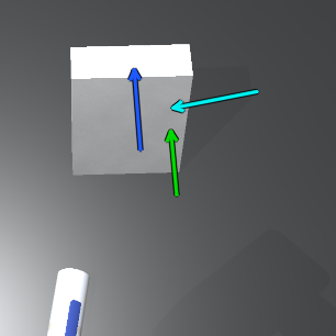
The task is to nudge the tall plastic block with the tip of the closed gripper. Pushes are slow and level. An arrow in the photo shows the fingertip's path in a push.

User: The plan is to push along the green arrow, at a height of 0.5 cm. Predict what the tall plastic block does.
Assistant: It slides, and turns counterclockwise by about 35° (seen from above).
